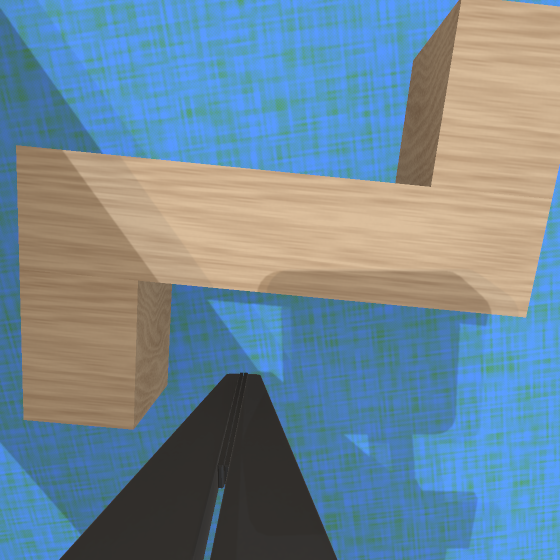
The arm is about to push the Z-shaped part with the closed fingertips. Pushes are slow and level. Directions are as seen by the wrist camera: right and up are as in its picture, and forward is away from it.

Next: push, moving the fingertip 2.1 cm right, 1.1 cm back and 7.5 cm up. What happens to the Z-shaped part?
It slides along with almost no turn.
